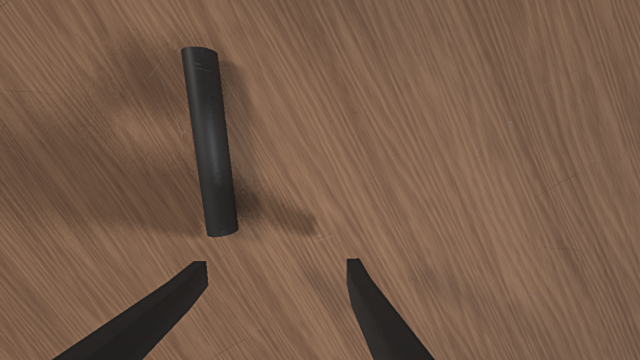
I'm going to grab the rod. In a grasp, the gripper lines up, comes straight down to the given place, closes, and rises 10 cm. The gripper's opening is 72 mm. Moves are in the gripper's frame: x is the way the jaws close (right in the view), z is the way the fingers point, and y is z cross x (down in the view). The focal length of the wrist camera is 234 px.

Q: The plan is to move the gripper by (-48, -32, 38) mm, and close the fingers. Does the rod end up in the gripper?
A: Yes

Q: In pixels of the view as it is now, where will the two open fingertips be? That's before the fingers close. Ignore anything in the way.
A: (157, 198) and (267, 196)

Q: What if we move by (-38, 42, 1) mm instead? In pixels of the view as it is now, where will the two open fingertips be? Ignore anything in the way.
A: (146, 345) and (277, 342)
